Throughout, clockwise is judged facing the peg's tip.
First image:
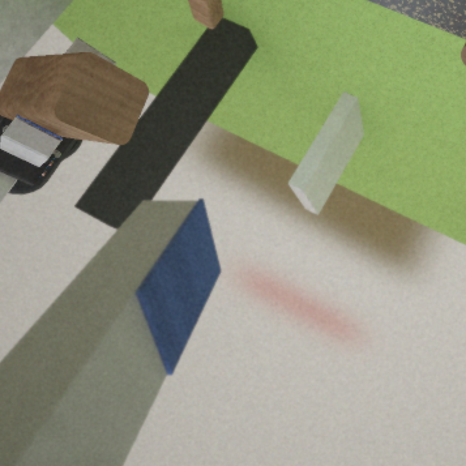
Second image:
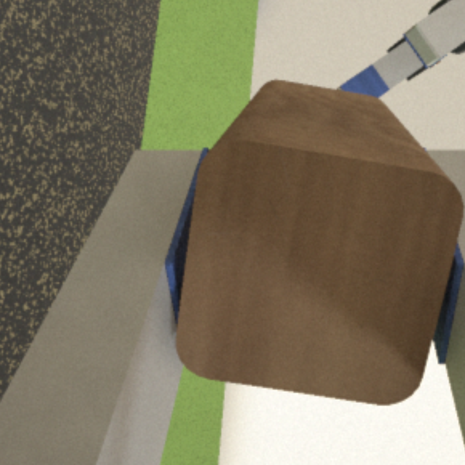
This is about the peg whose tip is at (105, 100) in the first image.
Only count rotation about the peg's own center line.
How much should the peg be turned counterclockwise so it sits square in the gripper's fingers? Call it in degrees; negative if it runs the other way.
-10
